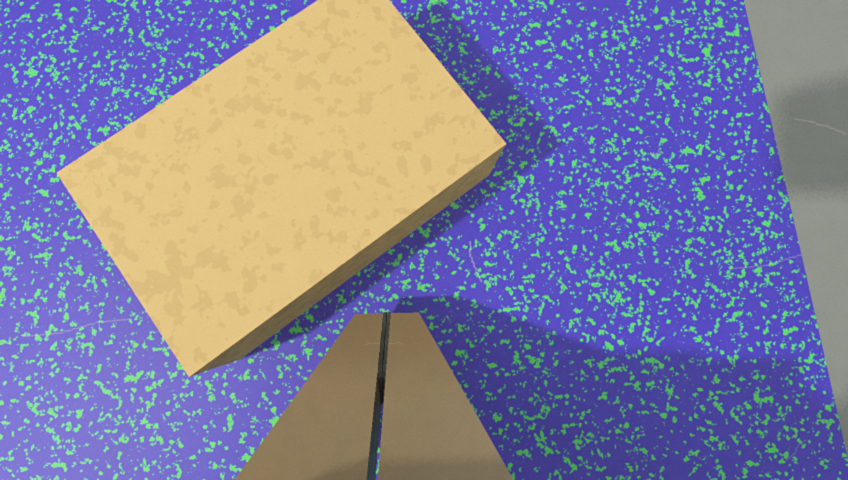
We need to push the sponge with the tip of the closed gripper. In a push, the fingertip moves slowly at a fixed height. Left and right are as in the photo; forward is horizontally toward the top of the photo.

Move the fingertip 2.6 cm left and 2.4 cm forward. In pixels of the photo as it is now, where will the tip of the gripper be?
(300, 241)

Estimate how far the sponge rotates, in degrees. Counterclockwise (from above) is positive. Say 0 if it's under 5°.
-18
